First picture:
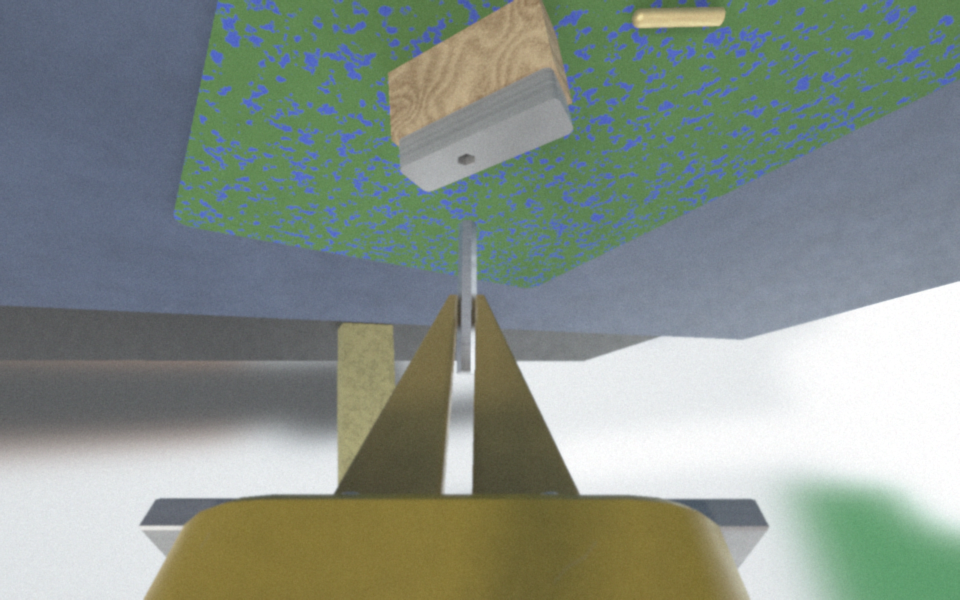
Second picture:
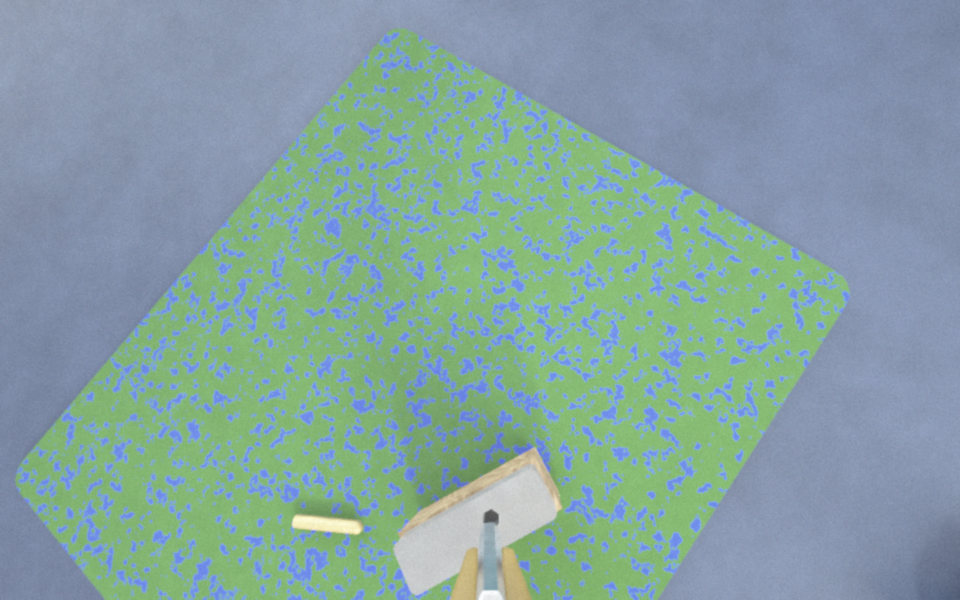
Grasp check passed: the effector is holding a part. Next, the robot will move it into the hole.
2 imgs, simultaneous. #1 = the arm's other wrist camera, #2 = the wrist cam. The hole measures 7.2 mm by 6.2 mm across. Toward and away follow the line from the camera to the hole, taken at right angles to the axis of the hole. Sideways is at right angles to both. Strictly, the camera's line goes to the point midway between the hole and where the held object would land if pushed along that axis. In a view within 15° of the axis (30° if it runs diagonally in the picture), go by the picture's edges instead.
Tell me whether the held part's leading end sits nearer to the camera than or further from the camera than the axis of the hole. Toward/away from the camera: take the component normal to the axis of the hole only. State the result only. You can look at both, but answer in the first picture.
further
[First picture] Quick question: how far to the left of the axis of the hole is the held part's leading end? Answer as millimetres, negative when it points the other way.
2.3
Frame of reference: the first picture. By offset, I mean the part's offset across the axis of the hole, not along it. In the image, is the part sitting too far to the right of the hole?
No
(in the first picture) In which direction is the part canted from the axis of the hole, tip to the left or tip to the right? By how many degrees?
right, 6.4°
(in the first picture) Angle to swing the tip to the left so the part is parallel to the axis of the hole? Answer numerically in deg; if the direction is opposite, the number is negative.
6.4
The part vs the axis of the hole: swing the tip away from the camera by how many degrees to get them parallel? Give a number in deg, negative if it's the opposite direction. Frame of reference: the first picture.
1.2
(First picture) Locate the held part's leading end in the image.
(467, 223)
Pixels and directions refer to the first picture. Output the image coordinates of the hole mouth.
(466, 160)
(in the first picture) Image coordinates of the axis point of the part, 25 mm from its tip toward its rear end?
(467, 286)
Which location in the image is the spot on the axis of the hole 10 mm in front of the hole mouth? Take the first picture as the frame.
(469, 182)
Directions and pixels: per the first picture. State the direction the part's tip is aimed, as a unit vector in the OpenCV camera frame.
[0.00, -0.95, 0.32]
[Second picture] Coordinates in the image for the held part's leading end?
(489, 531)
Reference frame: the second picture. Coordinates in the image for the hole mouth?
(490, 518)
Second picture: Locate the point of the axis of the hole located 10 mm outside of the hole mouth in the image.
(488, 526)
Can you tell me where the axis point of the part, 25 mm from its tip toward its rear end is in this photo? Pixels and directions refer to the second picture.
(490, 557)
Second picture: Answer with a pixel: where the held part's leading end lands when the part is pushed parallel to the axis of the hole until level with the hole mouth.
(496, 511)
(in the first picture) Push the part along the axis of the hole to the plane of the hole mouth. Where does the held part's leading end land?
(461, 165)
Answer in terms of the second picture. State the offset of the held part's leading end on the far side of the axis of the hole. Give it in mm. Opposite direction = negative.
-3.5
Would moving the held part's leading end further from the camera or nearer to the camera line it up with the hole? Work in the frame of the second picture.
further
